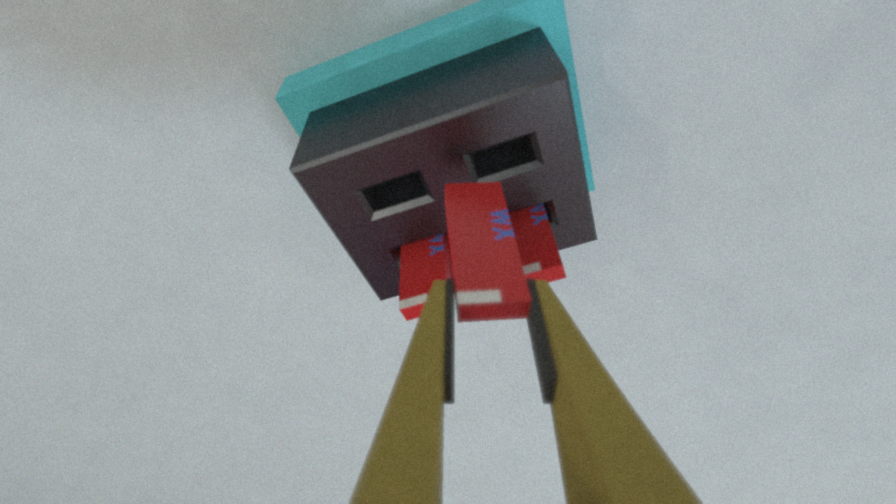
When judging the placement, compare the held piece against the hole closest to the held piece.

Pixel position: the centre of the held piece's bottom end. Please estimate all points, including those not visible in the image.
(472, 191)

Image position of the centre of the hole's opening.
(504, 160)

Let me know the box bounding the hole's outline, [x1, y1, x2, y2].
[469, 137, 538, 182]

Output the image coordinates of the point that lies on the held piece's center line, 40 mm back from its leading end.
(489, 289)

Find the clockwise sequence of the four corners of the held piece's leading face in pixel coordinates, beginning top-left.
(444, 183), (500, 181), (498, 199), (444, 201)

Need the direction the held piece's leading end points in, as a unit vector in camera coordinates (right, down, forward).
[-0.08, -0.67, 0.74]

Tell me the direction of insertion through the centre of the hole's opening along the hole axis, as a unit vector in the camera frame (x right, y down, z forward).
[-0.06, -0.67, 0.74]

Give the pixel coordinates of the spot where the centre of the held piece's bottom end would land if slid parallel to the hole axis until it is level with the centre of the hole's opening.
(469, 171)

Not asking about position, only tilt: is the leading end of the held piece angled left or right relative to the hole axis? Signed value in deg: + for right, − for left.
-1

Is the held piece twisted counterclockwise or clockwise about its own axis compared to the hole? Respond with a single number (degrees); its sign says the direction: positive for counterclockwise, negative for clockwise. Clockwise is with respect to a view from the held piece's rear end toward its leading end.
-19

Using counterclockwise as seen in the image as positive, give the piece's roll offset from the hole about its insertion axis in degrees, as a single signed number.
-19

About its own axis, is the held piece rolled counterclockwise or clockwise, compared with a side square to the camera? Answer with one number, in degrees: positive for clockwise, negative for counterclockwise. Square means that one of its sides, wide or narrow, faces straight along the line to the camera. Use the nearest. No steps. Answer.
10

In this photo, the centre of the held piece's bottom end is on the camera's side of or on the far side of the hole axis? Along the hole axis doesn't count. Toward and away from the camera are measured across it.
Far side

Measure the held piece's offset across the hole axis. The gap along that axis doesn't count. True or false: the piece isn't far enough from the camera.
False

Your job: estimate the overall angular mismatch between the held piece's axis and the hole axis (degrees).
1°
